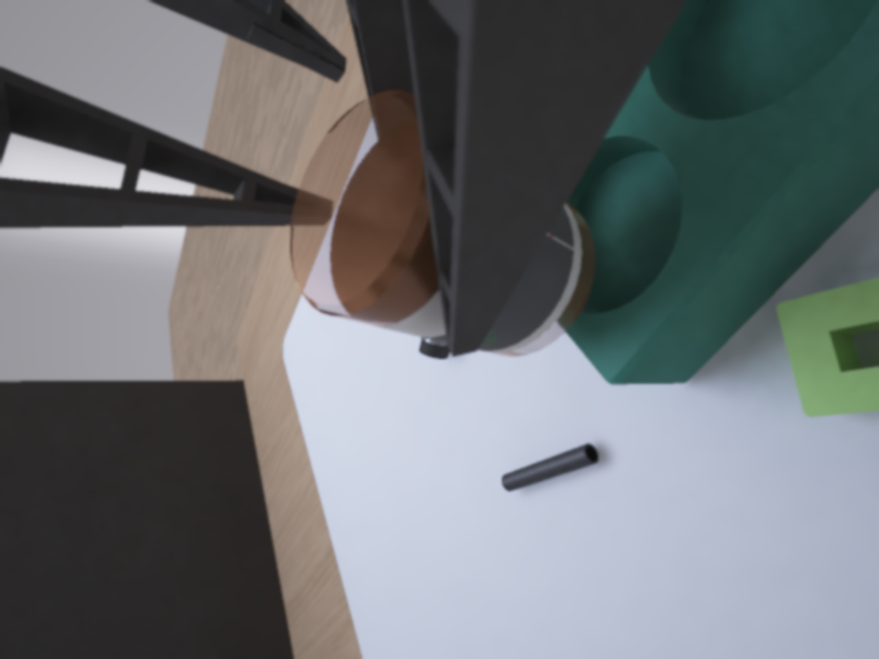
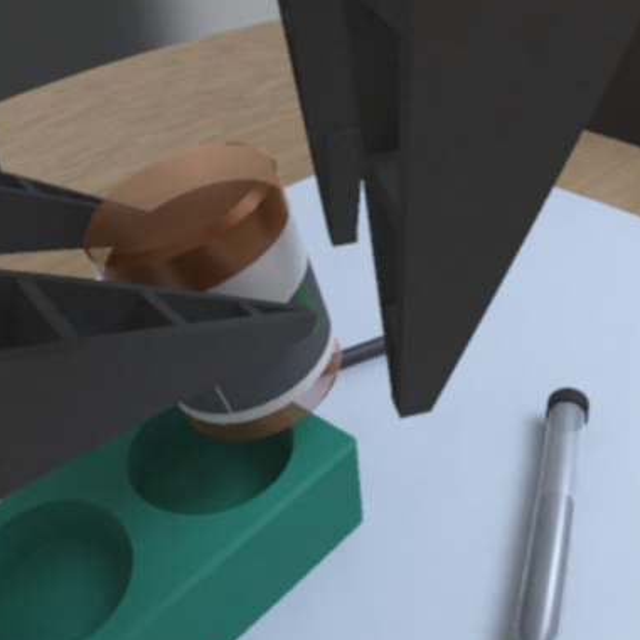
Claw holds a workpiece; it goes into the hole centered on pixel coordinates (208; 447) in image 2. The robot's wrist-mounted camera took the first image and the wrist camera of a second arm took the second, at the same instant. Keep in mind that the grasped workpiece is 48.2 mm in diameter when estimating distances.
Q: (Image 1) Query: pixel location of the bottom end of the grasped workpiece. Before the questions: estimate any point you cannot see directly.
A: (521, 276)

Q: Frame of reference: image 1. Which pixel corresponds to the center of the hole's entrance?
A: (596, 226)

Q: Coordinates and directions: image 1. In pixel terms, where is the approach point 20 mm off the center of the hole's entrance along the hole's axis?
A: (548, 213)

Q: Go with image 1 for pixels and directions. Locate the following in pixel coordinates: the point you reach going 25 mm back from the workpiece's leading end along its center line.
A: (467, 252)

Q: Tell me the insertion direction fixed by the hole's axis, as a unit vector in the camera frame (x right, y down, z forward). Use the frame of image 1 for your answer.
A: [0.81, 0.05, 0.58]

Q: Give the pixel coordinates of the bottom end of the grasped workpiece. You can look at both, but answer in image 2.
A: (261, 376)

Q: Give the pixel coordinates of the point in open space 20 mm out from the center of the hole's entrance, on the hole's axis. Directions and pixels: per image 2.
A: (193, 394)

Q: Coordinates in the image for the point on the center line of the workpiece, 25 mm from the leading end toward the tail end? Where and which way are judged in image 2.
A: (230, 313)

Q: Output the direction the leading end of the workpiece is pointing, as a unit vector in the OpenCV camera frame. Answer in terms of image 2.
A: [0.20, 0.64, 0.74]

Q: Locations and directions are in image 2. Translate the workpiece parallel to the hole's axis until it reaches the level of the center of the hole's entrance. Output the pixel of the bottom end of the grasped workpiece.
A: (267, 409)

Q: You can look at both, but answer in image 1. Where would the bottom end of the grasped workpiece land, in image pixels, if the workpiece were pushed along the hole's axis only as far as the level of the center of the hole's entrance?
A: (551, 281)

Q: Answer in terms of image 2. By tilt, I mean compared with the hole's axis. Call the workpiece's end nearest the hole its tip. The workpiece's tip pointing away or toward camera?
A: away

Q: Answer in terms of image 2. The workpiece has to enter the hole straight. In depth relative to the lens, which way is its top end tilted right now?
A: Toward the lens

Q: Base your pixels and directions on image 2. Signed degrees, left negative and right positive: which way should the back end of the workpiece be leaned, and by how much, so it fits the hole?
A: +12°

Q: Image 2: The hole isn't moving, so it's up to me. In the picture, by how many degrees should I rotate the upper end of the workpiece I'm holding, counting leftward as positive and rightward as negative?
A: -12°

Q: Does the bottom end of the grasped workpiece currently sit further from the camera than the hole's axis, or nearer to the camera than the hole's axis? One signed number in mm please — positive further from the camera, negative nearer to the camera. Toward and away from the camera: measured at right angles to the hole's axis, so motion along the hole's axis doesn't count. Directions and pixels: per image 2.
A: +9.5
